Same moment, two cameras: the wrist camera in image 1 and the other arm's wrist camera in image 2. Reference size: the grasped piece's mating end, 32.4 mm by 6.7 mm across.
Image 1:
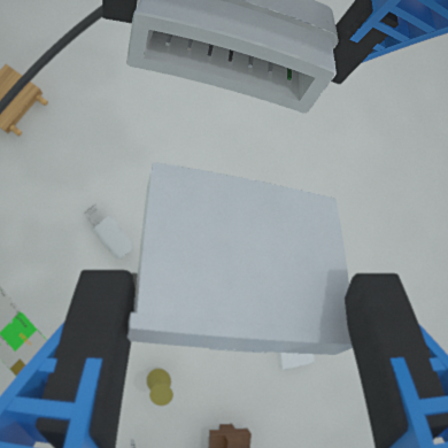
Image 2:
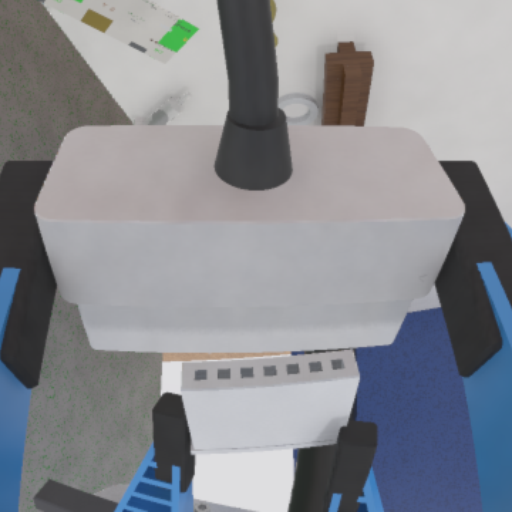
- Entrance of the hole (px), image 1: (229, 64)
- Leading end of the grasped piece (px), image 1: (244, 189)
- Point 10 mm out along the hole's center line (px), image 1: (224, 99)
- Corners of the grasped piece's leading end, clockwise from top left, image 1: (153, 160), (335, 197), (317, 215), (147, 185)
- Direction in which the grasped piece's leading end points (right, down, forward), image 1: [0.01, -0.92, 0.40]
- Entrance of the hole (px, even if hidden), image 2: (242, 310)
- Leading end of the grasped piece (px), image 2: (270, 370)
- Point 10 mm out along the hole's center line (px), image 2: (239, 350)
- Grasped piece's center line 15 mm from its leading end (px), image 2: (268, 411)
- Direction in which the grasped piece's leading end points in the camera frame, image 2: [-0.08, -0.86, -0.50]
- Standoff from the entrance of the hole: 0.025 m
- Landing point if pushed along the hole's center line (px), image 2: (286, 283)
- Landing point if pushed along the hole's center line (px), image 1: (252, 90)
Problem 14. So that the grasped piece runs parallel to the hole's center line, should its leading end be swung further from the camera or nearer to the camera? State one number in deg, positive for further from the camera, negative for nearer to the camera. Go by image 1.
-4
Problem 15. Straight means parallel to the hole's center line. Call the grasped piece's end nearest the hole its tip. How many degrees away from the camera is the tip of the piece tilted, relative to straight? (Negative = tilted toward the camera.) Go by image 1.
4°
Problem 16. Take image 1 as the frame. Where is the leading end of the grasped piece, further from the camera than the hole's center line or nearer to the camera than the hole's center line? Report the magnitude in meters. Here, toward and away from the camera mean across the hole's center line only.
0.006 m further
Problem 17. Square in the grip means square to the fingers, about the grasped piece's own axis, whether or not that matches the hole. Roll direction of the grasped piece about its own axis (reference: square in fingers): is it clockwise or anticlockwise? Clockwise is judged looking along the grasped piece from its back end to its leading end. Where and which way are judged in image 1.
Clockwise
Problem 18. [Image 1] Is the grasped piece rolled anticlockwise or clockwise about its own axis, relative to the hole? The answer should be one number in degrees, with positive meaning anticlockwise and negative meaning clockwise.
0
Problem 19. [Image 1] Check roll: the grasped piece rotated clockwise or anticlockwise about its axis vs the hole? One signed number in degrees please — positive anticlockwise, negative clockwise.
0
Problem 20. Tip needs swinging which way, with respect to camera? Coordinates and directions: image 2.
Toward the camera.
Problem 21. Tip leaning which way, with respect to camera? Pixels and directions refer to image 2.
Away from the camera.
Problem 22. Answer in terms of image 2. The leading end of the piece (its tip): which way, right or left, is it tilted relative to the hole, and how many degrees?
Left, 5°
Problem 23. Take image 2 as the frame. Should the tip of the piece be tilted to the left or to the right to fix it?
The tip should be tilted to the right.
